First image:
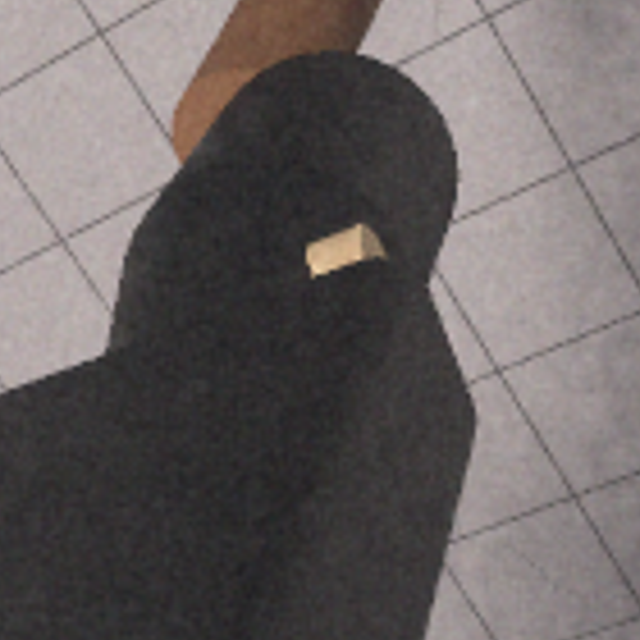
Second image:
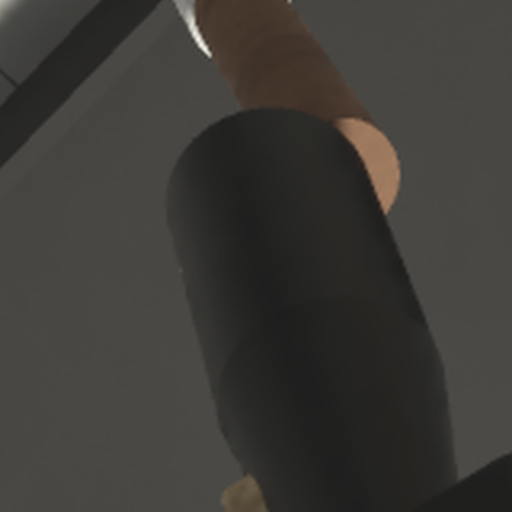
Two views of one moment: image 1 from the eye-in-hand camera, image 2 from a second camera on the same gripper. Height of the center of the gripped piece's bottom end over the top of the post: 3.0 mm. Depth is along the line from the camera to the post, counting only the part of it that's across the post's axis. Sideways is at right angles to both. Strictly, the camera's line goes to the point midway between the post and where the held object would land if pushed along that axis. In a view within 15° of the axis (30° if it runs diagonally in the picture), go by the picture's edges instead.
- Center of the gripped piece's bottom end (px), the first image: (329, 178)
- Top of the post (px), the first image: (239, 136)
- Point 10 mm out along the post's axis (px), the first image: (194, 220)
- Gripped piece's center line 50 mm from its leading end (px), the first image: (124, 568)
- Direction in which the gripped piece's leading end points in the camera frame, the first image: [0.29, -0.48, 0.83]
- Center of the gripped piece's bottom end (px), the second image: (269, 204)
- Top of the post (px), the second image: (343, 177)
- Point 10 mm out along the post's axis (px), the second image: (379, 234)
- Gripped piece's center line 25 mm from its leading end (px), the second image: (348, 445)
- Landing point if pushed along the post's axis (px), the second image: (261, 187)
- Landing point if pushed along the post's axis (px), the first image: (341, 153)
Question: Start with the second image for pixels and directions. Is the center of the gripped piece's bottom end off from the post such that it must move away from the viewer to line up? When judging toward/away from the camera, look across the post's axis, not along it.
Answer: Yes
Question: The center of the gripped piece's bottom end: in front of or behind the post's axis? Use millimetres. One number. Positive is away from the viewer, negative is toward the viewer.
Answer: -2.4
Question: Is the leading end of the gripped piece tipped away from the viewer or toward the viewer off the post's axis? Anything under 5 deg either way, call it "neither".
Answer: Toward
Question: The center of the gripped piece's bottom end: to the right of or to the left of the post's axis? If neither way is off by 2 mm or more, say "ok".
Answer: Left
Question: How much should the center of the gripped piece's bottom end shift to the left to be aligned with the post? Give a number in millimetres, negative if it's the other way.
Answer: -5.2
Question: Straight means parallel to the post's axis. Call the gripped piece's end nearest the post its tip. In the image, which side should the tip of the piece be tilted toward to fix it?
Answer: Left
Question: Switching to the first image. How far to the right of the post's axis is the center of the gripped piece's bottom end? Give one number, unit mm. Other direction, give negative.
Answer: 5.5
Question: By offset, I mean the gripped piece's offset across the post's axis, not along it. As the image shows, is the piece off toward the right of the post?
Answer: Yes
